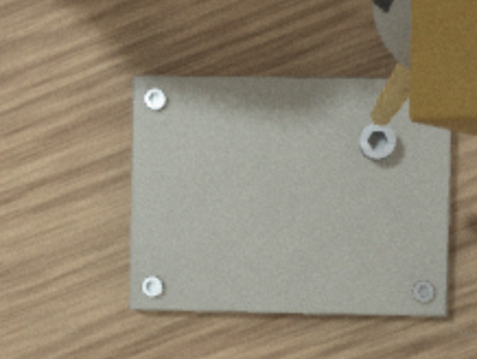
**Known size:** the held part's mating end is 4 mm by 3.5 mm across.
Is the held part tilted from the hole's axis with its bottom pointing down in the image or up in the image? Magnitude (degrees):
1 degree down
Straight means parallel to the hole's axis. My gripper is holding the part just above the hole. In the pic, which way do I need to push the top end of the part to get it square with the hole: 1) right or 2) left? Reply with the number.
2
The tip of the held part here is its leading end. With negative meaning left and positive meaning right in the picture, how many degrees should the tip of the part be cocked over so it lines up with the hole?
4°
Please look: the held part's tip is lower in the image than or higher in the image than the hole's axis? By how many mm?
2 mm lower
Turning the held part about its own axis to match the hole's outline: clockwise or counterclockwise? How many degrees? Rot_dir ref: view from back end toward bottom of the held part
Can't tell exactly from this view: probably between 9 degrees clockwise and 19 degrees counterclockwise. I'd look again from closer, or from another side.
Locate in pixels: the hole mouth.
(377, 140)
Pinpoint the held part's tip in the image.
(381, 115)
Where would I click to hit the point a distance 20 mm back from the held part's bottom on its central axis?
(397, 91)
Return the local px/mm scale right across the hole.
4.6
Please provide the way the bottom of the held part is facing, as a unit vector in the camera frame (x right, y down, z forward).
[-0.01, -0.01, 1.00]
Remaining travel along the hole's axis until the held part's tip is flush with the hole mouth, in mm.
Unclear when looking along the axis: probably 29 to 52 mm. A look from the side would settle it.
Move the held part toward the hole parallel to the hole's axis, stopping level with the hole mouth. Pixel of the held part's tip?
(370, 150)
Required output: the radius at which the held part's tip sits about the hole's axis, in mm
3
